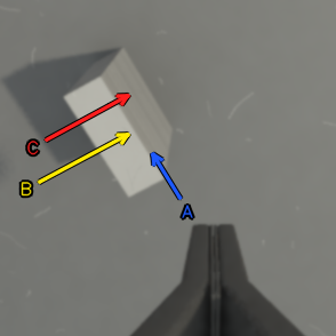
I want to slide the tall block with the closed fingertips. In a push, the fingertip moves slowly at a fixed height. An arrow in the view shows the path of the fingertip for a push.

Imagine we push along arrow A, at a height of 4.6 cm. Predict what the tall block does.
It slides along with almost no turn.
